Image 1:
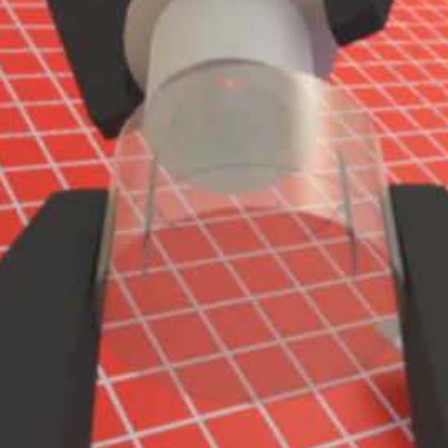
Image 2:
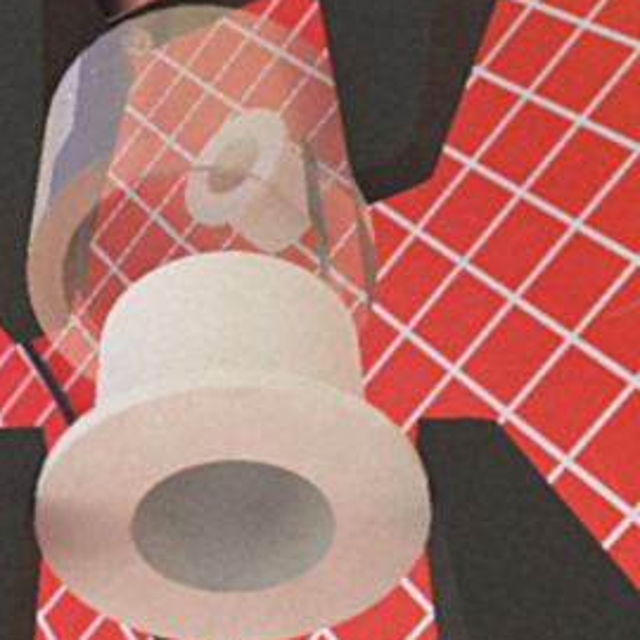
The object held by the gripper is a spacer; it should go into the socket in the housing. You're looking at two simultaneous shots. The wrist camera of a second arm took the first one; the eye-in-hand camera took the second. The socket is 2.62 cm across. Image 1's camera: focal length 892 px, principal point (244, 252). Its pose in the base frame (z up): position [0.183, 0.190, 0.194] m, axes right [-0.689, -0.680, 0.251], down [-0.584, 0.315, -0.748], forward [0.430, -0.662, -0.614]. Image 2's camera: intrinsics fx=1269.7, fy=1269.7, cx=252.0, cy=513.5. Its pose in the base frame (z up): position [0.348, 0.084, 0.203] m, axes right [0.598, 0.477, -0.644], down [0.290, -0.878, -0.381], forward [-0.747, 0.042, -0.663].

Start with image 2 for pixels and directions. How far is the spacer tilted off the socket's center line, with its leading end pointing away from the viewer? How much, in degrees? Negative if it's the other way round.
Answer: 0
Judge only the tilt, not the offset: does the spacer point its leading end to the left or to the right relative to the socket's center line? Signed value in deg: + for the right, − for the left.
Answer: 0
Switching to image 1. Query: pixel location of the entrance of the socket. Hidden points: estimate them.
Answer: (248, 176)
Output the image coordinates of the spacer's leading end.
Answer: (231, 131)
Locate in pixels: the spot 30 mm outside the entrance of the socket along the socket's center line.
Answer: (246, 46)
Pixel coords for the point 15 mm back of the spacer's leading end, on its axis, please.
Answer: (231, 68)
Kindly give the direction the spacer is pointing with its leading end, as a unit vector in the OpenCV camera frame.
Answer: [0.01, 0.73, -0.68]
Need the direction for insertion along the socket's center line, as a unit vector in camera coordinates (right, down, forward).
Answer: [0.01, 0.73, -0.68]
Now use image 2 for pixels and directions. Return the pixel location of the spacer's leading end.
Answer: (229, 355)
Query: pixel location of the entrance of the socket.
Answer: (203, 287)
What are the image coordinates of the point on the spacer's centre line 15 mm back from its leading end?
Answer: (232, 467)
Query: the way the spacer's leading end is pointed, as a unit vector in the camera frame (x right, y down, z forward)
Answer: [-0.03, -0.75, 0.66]
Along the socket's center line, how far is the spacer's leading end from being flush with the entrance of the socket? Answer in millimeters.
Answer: 11 mm
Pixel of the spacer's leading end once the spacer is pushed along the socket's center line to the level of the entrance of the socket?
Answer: (228, 286)
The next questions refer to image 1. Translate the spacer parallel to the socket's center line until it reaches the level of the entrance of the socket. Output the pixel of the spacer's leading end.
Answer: (230, 182)
